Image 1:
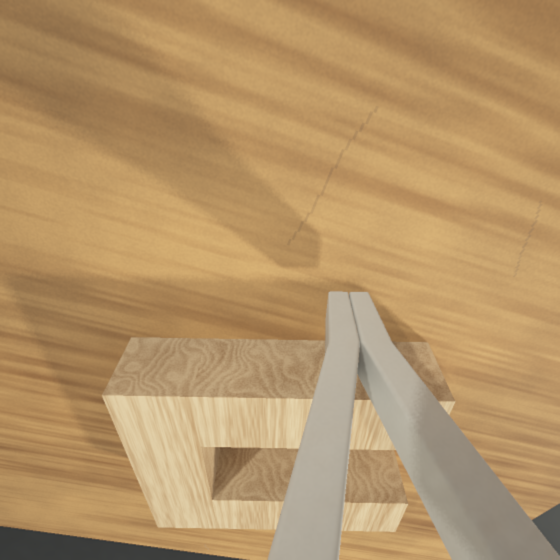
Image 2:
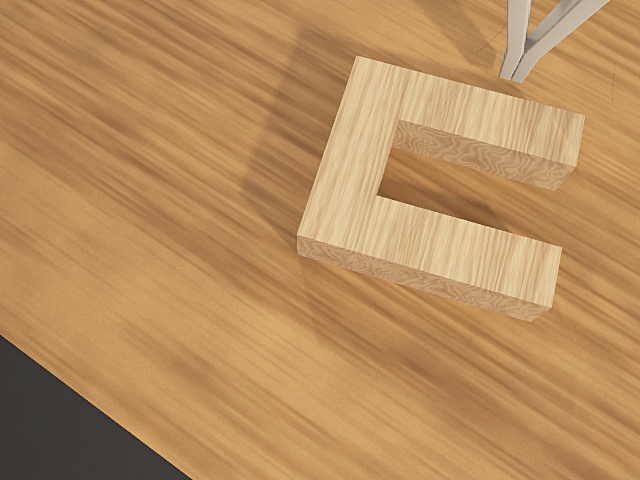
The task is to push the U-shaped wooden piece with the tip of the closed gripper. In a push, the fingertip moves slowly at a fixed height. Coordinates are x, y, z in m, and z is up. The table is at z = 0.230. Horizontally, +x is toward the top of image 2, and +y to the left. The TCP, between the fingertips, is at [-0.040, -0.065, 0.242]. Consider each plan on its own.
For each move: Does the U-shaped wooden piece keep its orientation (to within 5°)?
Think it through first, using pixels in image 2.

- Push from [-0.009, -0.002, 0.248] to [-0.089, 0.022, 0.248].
Center of mass: [427, 181]
Path: [385, 9] to [340, 149]
Looking along the push, its line passes 0.043 m right of the center of mass.
Pushing on the right turns it counterclockwise.
Answer: No.

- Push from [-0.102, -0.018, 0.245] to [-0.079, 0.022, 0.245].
Center of mass: [427, 181]
Path: [426, 177] to [338, 132]
The line of the push goes through the center of mass.
That leaves almost no lever to turn it.
Answer: Yes.

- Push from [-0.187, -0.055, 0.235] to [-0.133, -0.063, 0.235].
Center of mass: [427, 181]
Path: [518, 365] to [523, 249]
Looking along the push, its line passes 0.048 m right of the center of mass.
Pushing on the right turns it counterclockwise.
Answer: No.

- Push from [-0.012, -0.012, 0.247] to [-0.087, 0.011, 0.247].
Center of mass: [427, 181]
Path: [404, 14] to [363, 146]
Looking along the push, its line passes 0.033 m right of the center of mass.
Pushing on the right turns it counterclockwise.
Answer: No.

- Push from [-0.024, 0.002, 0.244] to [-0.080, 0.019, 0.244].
Center of mass: [427, 181]
Path: [377, 40] to [346, 136]
Looking along the push, its line passes 0.043 m right of the center of mass.
Pushing on the right turns it counterclockwise.
Answer: No.
